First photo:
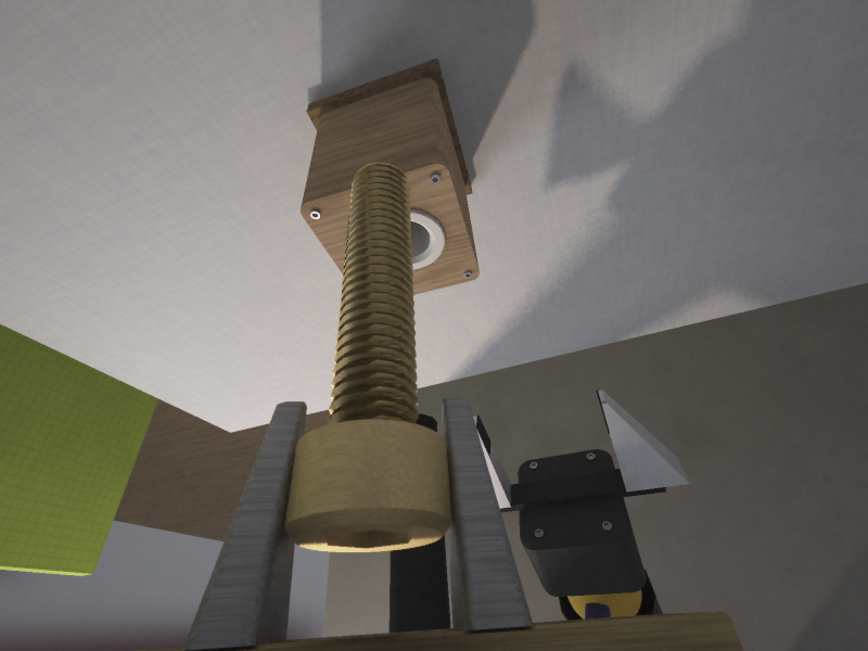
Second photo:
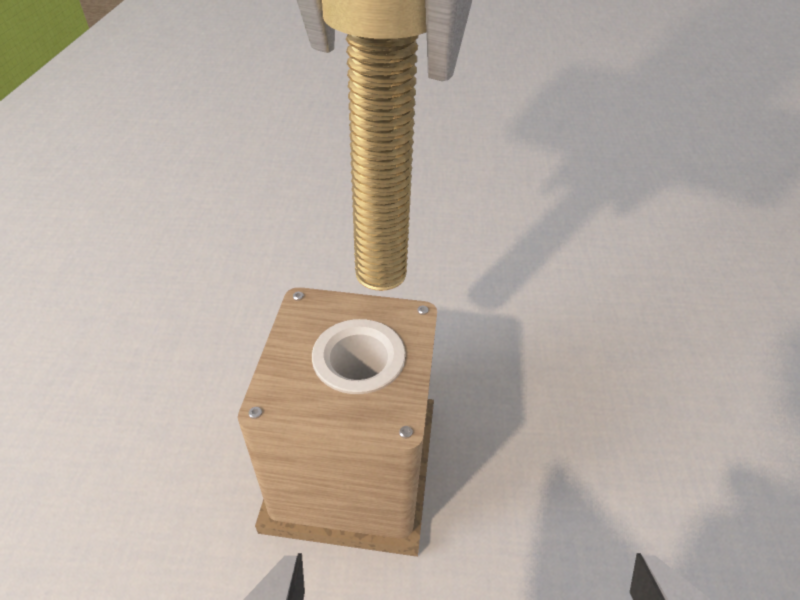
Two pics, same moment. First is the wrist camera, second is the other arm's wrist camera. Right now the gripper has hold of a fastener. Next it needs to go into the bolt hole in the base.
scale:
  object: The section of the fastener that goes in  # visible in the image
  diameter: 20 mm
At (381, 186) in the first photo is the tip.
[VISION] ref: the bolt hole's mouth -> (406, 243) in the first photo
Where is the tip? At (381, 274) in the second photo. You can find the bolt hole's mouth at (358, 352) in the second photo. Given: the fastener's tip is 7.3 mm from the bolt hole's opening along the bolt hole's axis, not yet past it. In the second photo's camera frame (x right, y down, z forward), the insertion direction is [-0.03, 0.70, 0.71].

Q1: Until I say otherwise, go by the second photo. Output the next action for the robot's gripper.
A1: Move the fastener 8 mm left and 32 mm closer to the camera. Then slide it straight in.
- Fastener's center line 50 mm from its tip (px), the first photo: (377, 297)
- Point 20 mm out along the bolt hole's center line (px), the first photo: (407, 278)
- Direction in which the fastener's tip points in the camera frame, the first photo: [-0.06, -0.80, 0.60]
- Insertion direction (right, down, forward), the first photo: [-0.06, -0.80, 0.60]
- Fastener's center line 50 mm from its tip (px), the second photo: (381, 157)
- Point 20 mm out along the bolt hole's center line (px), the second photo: (357, 313)
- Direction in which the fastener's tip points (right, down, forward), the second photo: [-0.03, 0.70, 0.71]
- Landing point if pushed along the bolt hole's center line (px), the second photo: (380, 287)
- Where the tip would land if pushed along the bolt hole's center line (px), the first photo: (381, 174)
